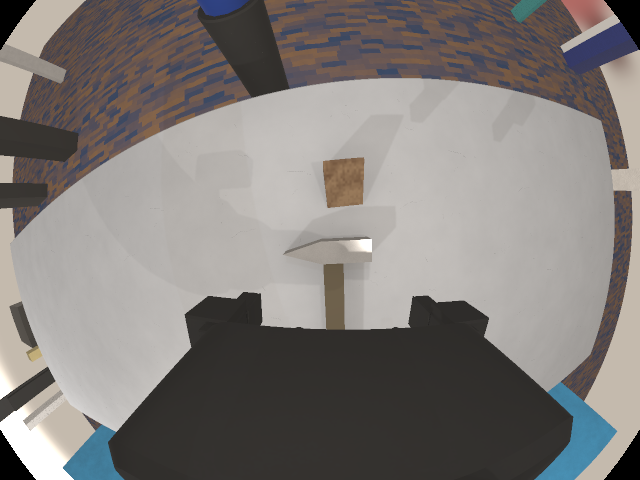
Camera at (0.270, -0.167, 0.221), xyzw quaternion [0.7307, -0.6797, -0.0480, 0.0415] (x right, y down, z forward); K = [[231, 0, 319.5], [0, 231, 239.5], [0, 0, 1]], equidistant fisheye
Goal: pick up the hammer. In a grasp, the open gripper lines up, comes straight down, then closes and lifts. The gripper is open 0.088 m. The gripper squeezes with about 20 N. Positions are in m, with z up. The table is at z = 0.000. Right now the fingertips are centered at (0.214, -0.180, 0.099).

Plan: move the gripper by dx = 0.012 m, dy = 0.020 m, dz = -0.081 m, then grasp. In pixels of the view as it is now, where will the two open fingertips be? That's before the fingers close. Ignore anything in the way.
(263, 257) and (360, 260)

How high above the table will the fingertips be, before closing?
0.018 m

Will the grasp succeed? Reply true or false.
false
